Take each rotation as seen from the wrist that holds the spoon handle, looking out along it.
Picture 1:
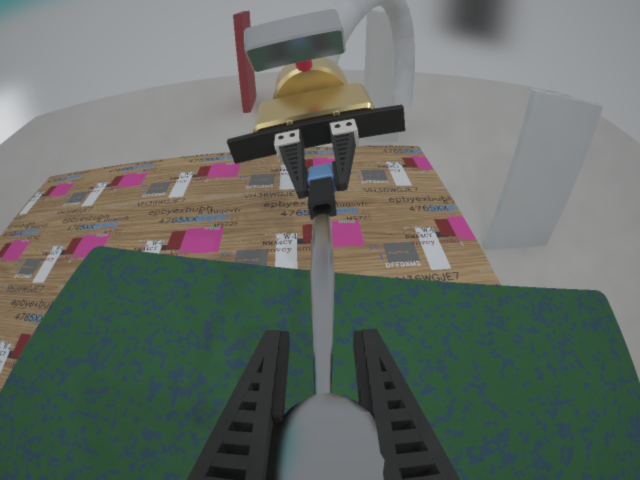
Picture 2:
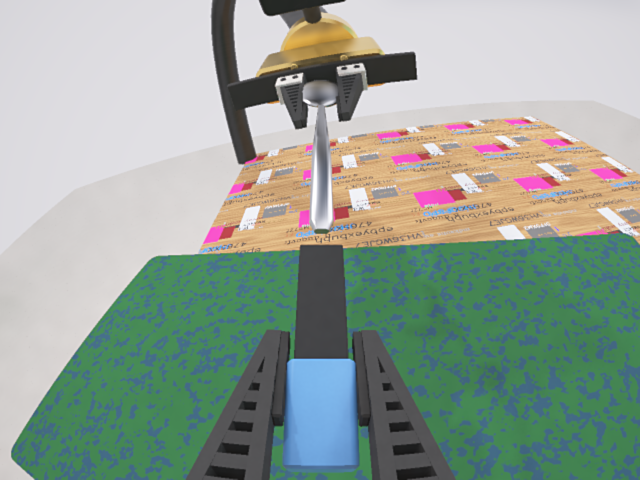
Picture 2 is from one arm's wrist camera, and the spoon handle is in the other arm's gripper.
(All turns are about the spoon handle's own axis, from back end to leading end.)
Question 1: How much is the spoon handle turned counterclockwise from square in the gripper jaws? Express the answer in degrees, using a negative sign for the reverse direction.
11

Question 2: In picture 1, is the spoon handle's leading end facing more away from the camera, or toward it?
Away

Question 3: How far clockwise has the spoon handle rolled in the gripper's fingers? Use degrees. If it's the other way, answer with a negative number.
-11

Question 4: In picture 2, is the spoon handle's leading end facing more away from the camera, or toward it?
Toward
